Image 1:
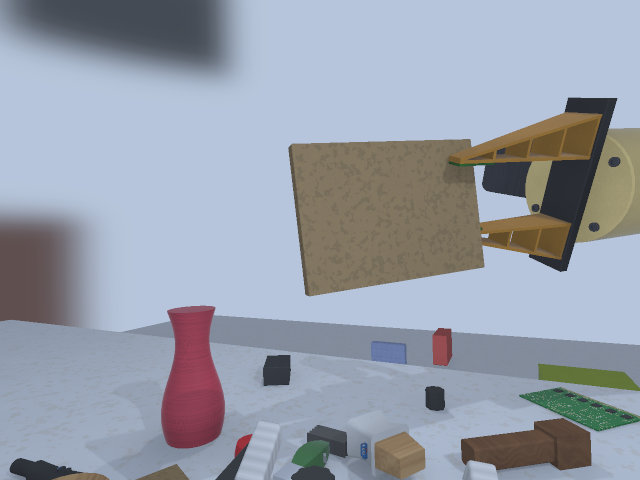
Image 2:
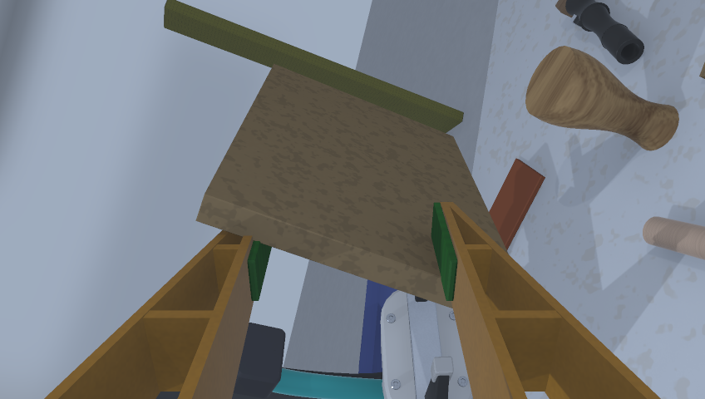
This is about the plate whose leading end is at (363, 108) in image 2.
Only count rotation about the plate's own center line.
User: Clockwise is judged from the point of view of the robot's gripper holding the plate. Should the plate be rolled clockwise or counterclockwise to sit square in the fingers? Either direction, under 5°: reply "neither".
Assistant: counterclockwise
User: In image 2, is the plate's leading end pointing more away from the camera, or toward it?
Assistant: away
